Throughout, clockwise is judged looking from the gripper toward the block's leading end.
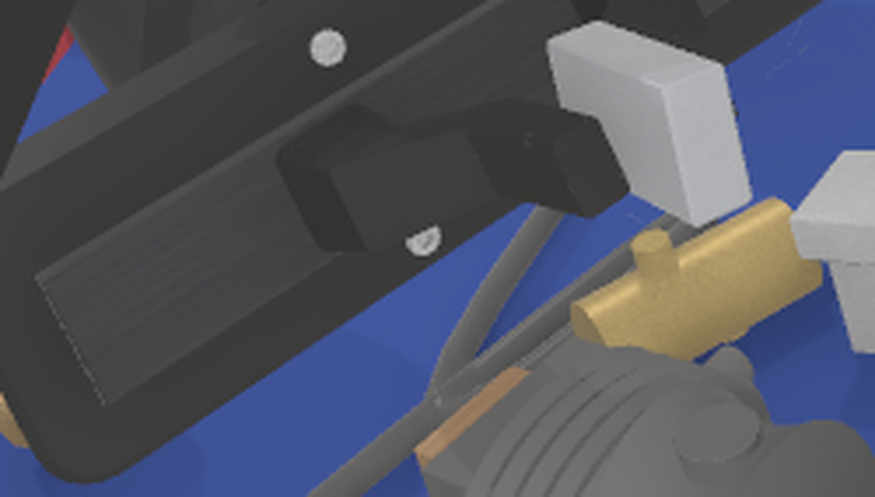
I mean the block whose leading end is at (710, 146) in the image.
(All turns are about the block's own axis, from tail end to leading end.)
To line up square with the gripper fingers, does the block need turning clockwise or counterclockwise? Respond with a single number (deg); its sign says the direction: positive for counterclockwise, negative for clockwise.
-10
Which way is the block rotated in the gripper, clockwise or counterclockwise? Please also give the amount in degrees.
counterclockwise, 10 degrees
